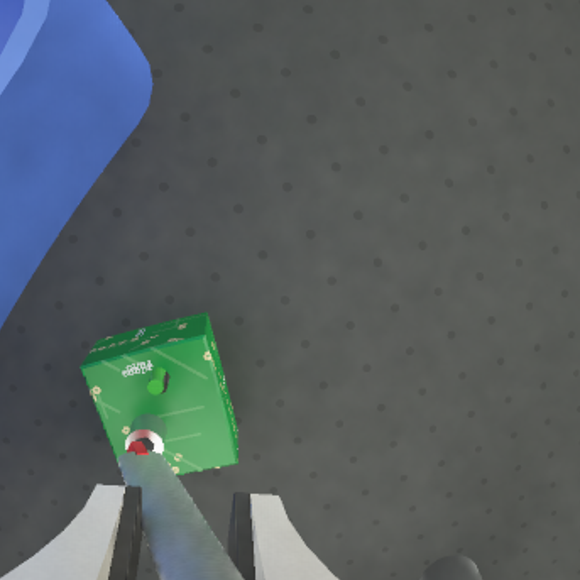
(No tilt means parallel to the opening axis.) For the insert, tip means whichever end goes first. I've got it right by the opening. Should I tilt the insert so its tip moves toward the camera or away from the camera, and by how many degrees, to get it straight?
Tip toward the camera, 18°
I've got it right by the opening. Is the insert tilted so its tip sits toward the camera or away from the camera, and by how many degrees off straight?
Tip away from the camera, 18°
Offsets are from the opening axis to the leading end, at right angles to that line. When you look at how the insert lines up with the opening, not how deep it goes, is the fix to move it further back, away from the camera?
No
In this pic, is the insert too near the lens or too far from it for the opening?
Too far
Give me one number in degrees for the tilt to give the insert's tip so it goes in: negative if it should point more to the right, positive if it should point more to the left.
-12°
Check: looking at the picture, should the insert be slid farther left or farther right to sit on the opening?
Farther right
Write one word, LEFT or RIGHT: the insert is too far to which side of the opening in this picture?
LEFT
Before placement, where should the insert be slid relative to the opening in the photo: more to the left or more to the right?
It should be slid more to the right.
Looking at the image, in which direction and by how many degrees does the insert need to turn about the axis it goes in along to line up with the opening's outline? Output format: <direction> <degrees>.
counterclockwise 18
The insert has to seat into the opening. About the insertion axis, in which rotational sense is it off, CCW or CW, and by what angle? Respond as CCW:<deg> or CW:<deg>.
CW:18
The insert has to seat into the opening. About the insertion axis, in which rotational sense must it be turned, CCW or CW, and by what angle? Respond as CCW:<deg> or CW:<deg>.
CCW:18
